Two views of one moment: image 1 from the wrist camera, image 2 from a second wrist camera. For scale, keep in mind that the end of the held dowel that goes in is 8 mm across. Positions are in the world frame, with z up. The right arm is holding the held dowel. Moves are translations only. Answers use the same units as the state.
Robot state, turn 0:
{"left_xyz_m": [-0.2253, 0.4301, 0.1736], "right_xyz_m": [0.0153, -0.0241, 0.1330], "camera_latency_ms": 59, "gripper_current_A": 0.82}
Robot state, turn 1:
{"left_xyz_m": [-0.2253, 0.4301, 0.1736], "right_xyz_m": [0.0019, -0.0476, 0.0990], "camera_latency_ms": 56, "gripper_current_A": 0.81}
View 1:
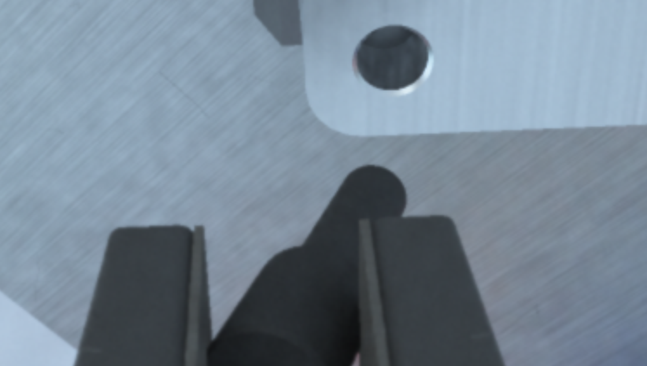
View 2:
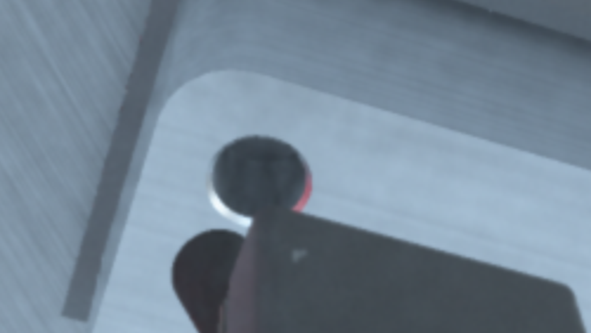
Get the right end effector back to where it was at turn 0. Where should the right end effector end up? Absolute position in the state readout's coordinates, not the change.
[0.0153, -0.0241, 0.1330]
